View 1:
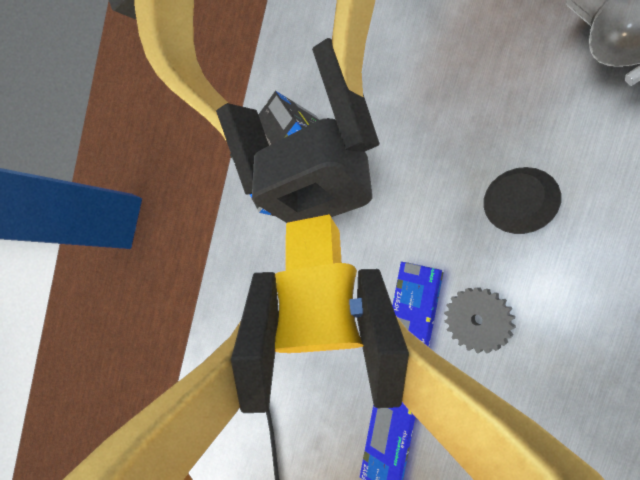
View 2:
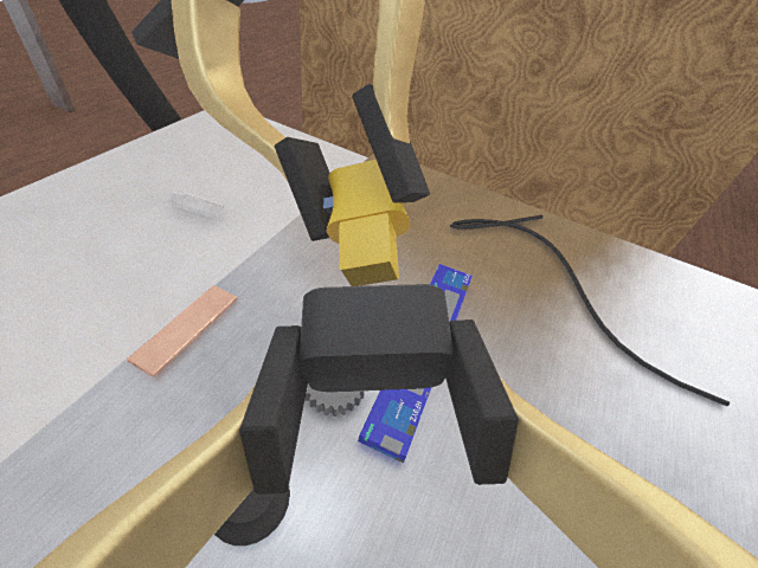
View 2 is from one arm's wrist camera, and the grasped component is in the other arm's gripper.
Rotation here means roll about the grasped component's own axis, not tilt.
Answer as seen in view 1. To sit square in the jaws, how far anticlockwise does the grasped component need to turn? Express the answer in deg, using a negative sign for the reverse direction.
-19
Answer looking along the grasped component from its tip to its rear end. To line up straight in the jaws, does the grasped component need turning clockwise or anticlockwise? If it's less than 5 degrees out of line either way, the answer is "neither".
anticlockwise
